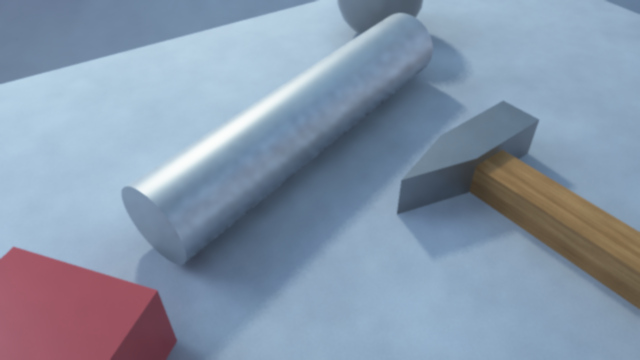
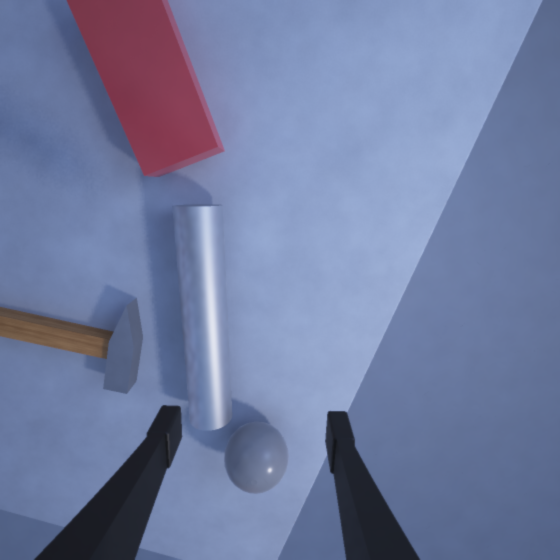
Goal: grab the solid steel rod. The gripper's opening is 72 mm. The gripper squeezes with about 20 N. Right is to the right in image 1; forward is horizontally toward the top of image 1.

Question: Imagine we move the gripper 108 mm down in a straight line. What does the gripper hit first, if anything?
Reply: Nothing
